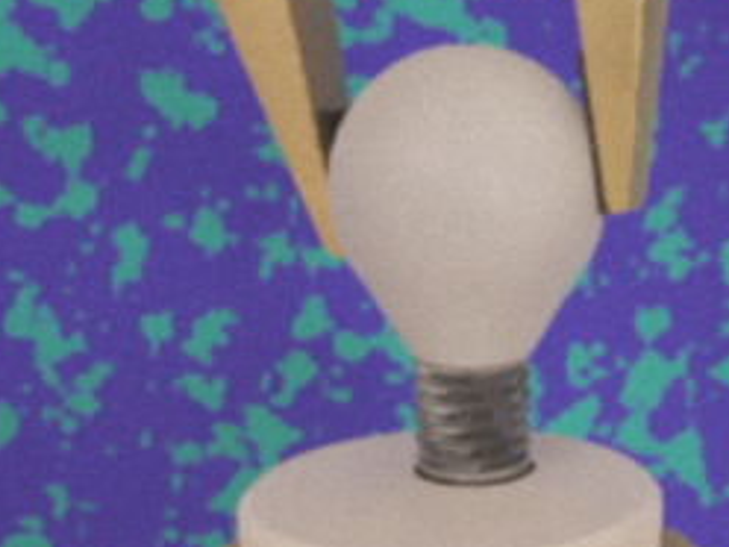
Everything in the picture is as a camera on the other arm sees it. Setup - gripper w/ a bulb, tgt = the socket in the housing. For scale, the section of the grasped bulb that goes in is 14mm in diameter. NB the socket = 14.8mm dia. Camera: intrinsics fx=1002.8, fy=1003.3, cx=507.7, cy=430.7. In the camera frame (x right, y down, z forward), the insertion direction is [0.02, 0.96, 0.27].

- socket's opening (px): x=474, y=467
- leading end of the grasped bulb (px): x=473, y=460
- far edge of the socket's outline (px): x=474, y=449
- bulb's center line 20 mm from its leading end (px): x=470, y=297
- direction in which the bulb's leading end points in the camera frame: [0.01, 0.93, 0.37]
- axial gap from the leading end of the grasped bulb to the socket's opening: 0.8 mm
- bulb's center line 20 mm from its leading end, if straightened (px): x=469, y=294
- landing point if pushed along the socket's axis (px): x=473, y=467

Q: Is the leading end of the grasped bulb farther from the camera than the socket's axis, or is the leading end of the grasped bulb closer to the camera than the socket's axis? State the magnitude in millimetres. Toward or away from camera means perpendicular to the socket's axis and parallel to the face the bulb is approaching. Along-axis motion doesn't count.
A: 0.1 mm farther

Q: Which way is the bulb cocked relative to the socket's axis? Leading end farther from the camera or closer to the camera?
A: farther

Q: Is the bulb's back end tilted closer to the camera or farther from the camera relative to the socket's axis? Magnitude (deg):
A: 5.9° closer

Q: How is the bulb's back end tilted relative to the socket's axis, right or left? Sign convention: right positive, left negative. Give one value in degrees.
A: 0.3
